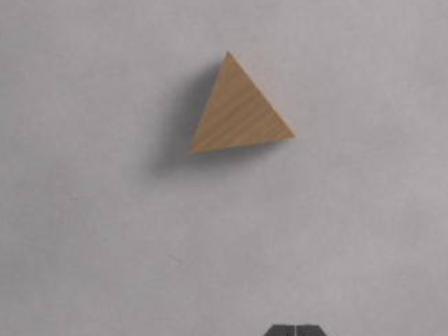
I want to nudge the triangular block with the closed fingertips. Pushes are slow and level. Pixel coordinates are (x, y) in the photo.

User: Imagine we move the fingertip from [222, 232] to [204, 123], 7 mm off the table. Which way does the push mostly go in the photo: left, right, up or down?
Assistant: up

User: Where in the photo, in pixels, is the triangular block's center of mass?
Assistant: [238, 114]

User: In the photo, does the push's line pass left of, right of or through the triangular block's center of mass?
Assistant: Left of it

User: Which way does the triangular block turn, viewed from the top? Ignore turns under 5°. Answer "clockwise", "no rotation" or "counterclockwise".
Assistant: clockwise
